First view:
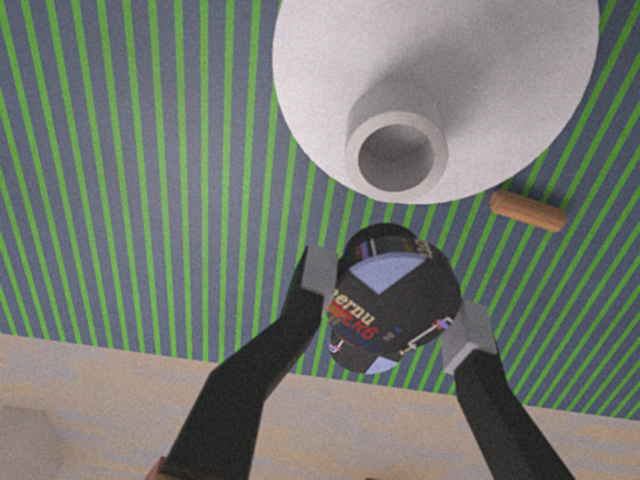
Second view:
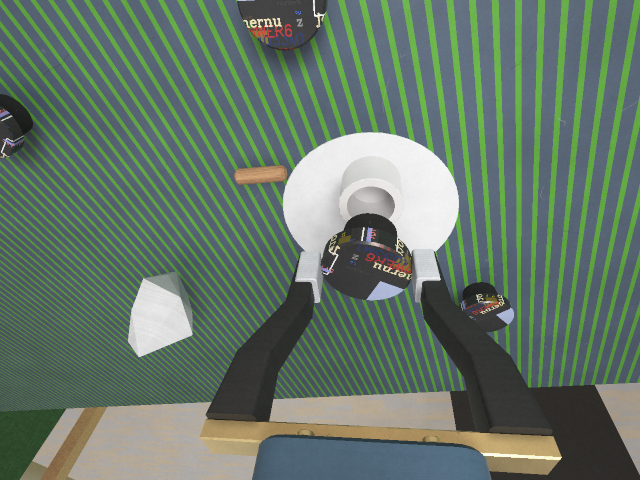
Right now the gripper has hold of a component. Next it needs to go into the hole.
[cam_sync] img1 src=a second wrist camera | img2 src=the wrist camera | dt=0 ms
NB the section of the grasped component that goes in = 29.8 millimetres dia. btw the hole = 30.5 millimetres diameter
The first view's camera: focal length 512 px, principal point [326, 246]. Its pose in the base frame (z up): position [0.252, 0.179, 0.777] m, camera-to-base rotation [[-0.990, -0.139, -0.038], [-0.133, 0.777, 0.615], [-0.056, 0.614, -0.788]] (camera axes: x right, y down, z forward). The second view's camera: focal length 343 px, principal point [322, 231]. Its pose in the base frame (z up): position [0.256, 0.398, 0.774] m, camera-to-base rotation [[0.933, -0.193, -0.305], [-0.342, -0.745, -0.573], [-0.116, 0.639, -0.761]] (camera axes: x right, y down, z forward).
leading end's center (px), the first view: [382, 255]
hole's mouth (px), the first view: [395, 159]
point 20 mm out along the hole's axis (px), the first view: [398, 185]
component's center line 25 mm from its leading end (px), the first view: [392, 303]
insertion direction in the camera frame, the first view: [0.06, -0.61, 0.79]
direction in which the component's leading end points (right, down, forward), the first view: [-0.04, -0.59, 0.81]
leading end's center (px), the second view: [370, 233]
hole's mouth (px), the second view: [370, 206]
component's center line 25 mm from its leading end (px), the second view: [365, 270]
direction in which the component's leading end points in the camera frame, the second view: [0.19, -0.69, 0.70]
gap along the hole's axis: 44 mm
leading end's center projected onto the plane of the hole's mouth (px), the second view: [370, 186]
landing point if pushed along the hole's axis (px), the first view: [378, 188]
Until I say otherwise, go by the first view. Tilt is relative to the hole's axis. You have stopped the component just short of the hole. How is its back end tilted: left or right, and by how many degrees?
Right, 6°
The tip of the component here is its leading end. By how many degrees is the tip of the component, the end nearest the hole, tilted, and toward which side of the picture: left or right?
6° to the left
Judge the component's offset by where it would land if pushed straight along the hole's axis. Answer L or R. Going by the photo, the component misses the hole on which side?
L
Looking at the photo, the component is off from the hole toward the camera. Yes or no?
No
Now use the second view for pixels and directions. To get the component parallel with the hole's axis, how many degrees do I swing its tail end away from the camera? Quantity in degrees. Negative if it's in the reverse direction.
-4
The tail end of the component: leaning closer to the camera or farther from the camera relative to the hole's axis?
farther
